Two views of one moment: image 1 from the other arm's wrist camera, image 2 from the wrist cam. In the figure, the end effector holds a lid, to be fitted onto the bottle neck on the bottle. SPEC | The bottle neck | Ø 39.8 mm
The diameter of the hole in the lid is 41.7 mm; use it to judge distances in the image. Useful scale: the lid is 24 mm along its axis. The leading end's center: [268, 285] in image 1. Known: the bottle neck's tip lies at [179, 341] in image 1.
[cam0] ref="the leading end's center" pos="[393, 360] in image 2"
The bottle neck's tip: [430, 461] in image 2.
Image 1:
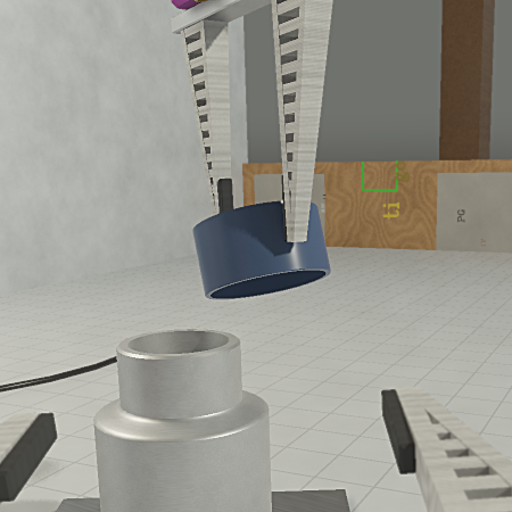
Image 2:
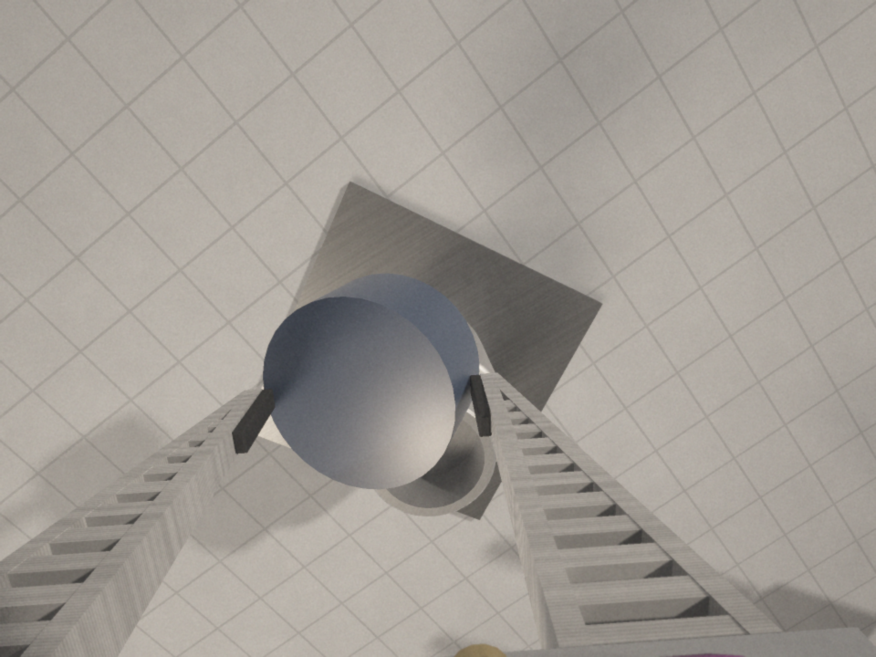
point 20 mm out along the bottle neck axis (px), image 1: [175, 280]
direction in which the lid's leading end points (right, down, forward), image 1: [0.20, 0.98, -0.09]
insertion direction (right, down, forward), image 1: [0.02, 0.98, 0.21]
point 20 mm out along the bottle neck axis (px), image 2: [434, 499]
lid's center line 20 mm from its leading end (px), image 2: [361, 391]
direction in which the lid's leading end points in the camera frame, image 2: [0.28, -0.30, 0.91]
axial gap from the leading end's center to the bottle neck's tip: 13.8 mm
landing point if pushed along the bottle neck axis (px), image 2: [393, 343]
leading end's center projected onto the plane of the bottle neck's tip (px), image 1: [269, 323]
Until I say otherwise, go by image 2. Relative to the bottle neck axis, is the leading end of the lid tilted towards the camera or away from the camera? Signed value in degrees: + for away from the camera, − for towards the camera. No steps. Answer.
-1
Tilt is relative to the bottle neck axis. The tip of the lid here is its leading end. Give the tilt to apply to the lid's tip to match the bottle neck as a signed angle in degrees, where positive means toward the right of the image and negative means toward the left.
-20°
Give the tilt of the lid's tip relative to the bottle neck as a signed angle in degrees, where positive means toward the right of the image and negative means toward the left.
+20°
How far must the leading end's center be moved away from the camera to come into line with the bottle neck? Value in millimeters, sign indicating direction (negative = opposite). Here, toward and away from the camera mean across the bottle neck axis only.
37.8
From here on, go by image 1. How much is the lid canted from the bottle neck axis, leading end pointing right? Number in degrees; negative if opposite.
9
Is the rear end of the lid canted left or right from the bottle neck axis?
left
